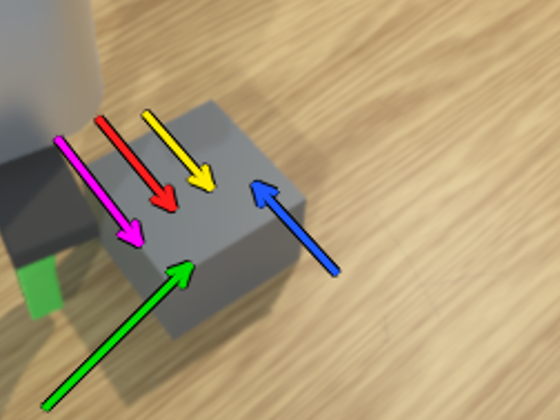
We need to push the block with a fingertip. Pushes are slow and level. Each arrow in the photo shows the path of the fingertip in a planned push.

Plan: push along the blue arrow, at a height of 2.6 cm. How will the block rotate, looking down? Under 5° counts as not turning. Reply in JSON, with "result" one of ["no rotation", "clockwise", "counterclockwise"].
{"result": "counterclockwise"}
